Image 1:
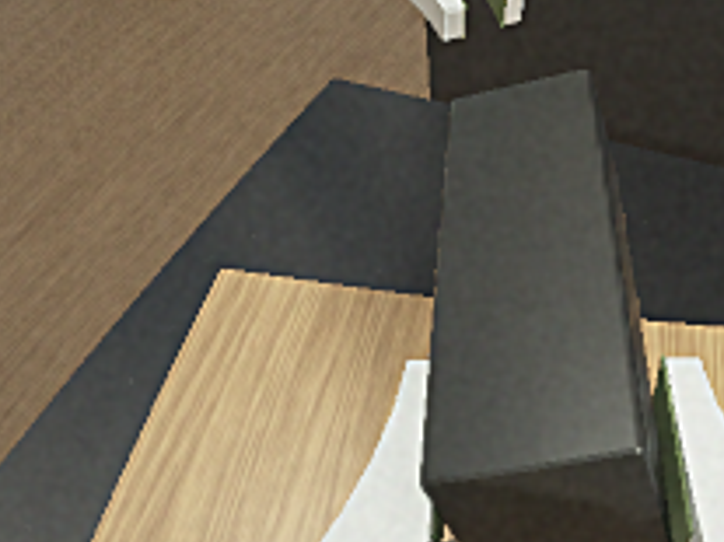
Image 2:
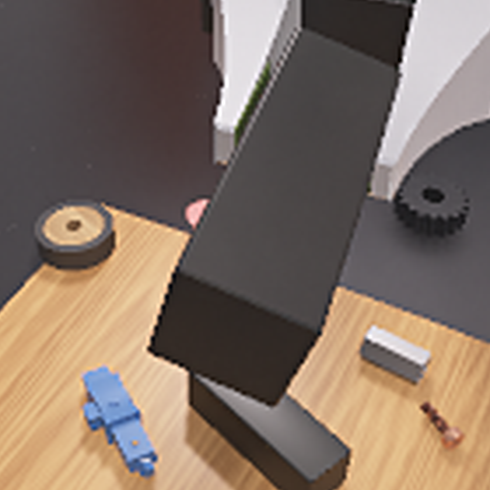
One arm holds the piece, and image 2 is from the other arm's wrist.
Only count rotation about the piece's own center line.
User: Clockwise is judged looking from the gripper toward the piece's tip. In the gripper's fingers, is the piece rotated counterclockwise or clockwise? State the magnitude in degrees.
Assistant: Counterclockwise, 15 deg
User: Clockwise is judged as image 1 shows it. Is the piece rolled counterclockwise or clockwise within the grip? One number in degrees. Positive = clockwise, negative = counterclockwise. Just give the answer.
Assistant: -15
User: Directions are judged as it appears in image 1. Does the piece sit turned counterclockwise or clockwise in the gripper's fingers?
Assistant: Counterclockwise
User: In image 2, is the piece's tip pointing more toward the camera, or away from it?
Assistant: Toward
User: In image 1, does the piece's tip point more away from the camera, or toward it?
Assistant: Away
